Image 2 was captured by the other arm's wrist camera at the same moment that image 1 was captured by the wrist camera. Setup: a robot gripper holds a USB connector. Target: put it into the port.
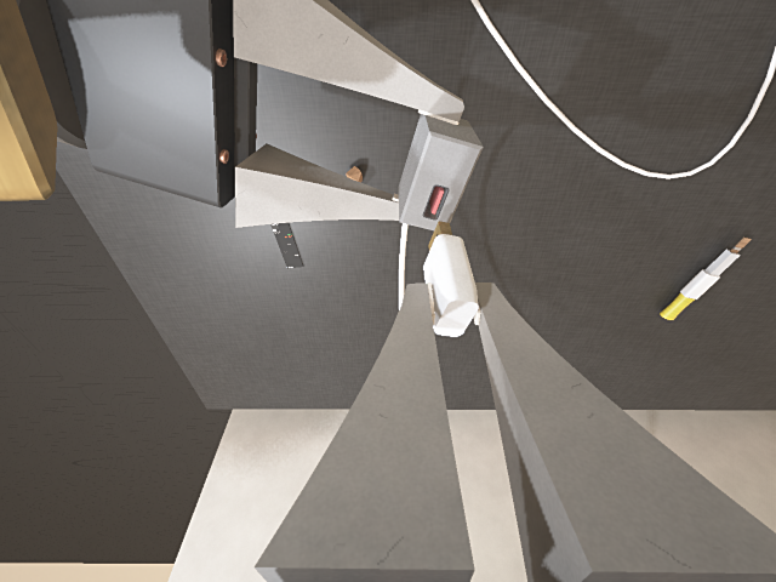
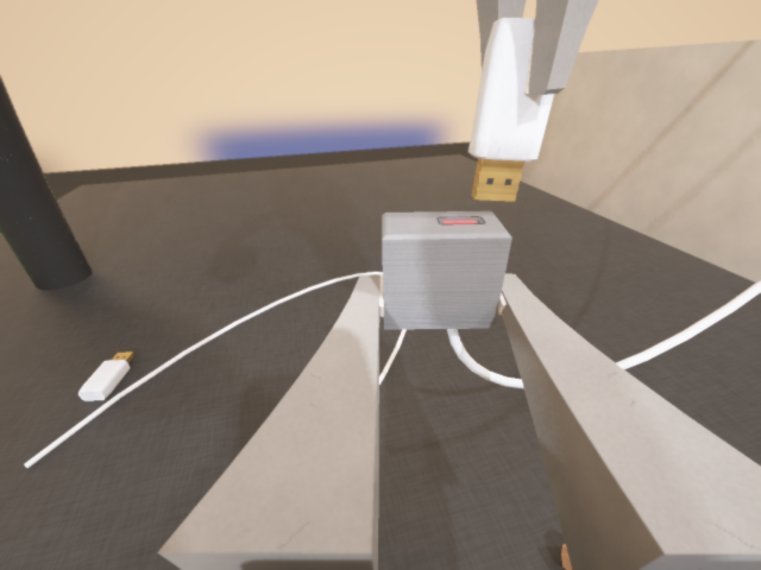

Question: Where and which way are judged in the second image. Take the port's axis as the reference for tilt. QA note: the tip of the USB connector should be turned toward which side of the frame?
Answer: Right
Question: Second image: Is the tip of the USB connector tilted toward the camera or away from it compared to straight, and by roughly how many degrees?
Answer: Toward the camera, 3.6°
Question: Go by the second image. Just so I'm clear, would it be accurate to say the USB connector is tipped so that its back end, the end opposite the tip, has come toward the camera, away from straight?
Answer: No
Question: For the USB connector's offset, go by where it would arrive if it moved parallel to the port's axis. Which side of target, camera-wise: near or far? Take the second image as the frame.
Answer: Far.
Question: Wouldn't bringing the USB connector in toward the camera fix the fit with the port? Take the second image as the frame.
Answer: Yes
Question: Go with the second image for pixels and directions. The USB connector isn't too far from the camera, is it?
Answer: Yes, it is.
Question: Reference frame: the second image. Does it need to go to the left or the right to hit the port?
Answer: left
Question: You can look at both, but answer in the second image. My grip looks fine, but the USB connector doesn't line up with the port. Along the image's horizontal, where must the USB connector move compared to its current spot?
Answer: To the left of it.
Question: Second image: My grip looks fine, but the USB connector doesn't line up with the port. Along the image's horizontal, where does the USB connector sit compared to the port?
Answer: To the right of it.
